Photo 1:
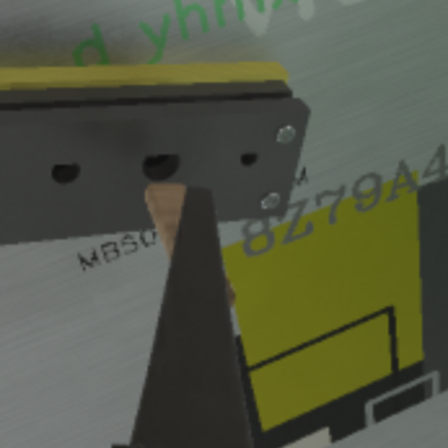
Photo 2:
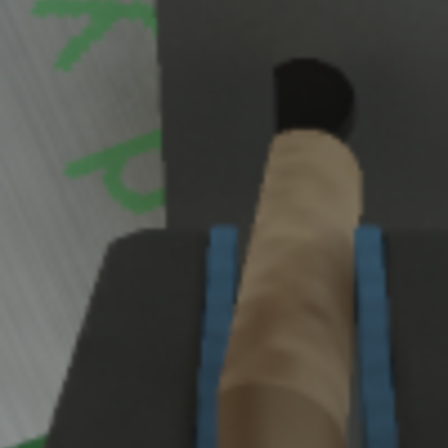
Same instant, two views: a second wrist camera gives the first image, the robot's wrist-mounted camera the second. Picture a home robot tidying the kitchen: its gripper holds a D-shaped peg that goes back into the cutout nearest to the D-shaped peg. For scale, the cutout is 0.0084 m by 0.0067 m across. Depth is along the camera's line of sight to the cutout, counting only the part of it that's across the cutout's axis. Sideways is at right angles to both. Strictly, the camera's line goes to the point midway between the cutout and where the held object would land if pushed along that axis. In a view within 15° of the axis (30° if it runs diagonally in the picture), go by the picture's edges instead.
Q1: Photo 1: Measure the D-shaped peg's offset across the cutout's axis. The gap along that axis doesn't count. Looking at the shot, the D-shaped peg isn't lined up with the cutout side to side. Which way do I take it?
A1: Right

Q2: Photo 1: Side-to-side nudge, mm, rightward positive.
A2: 2 mm

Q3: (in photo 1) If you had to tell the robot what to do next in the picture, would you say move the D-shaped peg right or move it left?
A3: I'd say move it right.

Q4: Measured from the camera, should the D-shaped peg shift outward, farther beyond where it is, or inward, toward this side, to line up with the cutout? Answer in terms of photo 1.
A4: Outward

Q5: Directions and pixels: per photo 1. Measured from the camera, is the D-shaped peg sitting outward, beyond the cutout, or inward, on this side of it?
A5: Inward

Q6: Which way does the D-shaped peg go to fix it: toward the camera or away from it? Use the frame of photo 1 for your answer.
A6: Away from the camera, 2 mm.

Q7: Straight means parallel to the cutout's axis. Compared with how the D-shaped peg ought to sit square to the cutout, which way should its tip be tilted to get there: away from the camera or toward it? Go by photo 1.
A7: Toward it

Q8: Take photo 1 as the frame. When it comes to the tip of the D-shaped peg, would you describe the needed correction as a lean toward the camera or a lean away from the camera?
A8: Toward

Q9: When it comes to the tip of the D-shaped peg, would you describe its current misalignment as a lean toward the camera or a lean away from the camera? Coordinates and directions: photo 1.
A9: Away

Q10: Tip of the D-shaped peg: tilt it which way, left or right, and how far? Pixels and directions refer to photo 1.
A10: 3° to the left
